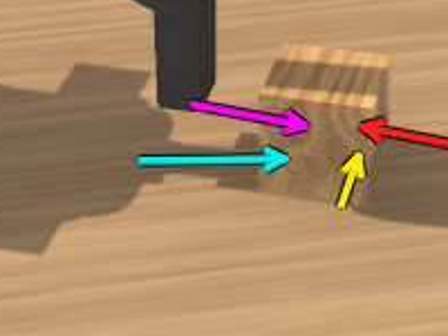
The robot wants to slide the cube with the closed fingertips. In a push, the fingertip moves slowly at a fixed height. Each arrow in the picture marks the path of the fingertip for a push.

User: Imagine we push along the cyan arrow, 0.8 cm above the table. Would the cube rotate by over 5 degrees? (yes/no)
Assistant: yes
